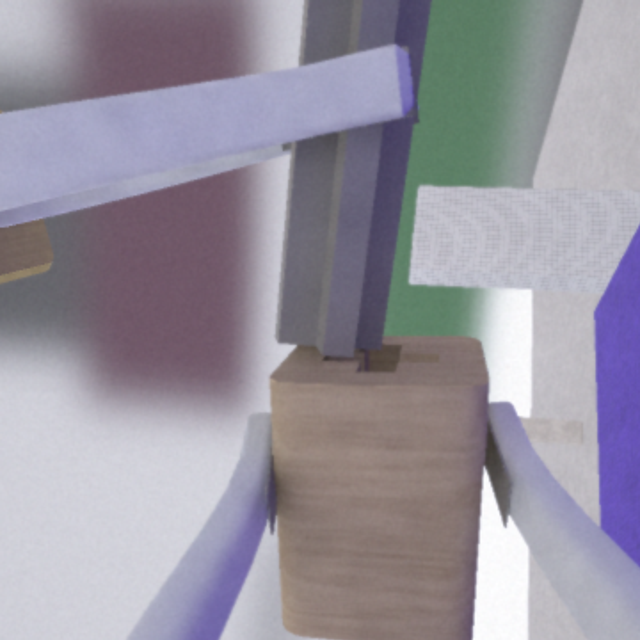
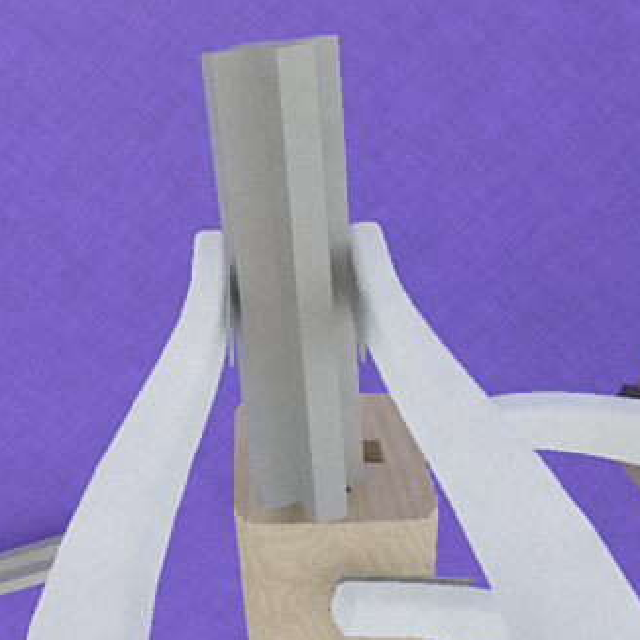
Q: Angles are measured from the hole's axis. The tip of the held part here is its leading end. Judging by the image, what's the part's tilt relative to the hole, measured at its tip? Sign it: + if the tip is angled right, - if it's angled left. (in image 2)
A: 1.8°
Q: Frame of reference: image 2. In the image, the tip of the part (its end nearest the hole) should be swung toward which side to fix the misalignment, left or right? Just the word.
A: left
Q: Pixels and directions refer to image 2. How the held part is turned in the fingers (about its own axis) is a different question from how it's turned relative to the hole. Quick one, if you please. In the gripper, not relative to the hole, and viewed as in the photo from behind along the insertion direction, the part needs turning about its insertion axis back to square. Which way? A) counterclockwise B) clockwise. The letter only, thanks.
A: B
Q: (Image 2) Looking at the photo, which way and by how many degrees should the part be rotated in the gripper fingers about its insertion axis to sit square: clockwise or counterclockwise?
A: clockwise, 19.8°
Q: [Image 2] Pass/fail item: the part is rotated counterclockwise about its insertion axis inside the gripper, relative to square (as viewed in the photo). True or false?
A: True
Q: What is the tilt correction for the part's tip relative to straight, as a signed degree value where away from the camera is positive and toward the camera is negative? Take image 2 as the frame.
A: +7.5°
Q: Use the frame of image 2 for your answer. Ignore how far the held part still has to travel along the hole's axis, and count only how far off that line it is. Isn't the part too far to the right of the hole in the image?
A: No
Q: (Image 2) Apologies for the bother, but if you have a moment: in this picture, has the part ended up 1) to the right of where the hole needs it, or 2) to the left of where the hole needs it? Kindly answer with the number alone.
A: 2
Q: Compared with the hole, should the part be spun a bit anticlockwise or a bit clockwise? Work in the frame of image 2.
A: clockwise
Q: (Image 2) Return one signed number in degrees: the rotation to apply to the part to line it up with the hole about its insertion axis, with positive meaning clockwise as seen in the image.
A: 20.2
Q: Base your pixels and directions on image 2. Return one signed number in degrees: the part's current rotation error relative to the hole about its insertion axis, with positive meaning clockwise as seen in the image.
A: -20.2
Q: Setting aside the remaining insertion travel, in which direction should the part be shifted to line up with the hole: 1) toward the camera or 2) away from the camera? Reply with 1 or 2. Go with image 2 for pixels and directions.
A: 2
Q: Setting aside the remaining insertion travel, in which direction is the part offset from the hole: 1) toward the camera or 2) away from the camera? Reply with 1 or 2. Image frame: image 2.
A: 1
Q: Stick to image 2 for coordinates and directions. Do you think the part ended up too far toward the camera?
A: Yes
